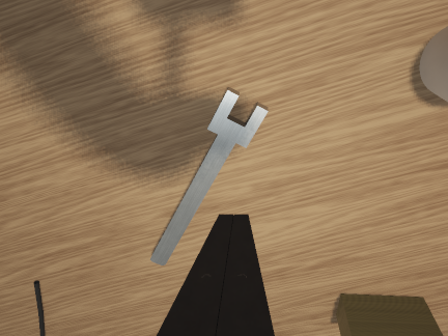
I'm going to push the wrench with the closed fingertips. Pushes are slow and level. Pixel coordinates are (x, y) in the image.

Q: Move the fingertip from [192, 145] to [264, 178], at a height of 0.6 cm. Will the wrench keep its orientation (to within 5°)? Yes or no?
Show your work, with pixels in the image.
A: In the image, it goes mostly right.
The center of mass is at [201, 181].
The push's line passes above the center of mass.
Pushing right, above the center of mass, turns it clockwise.
Answer: No
